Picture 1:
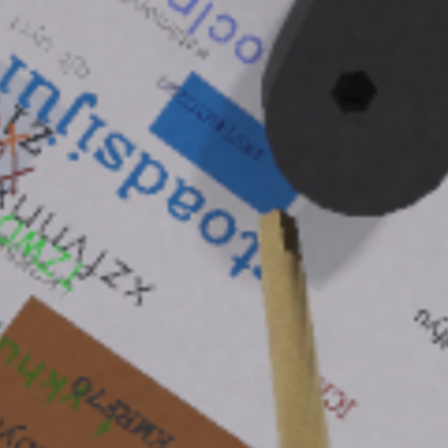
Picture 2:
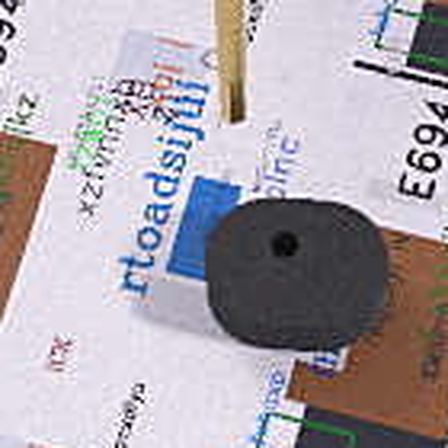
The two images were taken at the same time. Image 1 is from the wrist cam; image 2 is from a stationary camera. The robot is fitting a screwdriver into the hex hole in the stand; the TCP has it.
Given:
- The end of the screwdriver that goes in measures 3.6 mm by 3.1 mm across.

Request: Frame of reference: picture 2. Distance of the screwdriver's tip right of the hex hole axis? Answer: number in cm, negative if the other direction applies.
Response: -0.63

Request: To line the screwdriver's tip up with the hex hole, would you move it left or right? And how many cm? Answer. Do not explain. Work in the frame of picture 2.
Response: 0.63 cm right

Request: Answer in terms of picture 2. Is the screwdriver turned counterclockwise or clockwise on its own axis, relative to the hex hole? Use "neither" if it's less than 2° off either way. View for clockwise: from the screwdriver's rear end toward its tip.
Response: counterclockwise

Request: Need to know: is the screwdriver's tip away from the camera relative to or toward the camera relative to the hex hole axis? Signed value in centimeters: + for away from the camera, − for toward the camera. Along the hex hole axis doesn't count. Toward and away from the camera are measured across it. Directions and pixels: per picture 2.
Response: +0.62

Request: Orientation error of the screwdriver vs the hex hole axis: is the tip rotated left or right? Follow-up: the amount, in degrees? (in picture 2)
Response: 0°

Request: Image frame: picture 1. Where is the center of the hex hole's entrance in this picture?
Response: (353,92)

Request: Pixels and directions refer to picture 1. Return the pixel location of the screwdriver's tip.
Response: (276,227)

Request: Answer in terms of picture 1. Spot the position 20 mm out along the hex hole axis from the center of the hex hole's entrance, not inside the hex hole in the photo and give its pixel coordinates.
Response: (371,168)

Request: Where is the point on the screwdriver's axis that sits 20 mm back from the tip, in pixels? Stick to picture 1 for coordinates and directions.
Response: (288,322)

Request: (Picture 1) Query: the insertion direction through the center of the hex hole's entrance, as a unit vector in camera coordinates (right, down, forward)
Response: [-0.01, -0.57, 0.82]

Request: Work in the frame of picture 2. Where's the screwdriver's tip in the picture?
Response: (234,113)

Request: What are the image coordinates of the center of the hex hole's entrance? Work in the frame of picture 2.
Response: (284,245)

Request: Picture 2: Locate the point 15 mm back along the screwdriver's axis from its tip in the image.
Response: (231,46)

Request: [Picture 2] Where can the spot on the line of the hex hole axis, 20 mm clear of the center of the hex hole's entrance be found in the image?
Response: (284,171)

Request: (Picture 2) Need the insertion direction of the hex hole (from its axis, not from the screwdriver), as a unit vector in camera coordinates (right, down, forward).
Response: [0.01, 0.22, 0.98]

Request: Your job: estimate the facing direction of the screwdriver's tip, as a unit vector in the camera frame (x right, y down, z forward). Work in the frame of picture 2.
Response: [0.01, 0.22, 0.98]

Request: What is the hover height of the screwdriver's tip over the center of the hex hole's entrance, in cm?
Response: 2.37

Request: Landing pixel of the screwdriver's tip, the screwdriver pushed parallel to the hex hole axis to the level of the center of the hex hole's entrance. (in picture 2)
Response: (237,204)

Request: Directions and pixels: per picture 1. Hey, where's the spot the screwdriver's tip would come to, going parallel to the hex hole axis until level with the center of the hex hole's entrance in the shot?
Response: (265,133)

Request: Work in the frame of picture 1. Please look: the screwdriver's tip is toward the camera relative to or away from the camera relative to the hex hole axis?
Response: away

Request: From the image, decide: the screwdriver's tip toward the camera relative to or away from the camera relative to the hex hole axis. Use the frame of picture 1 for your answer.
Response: away
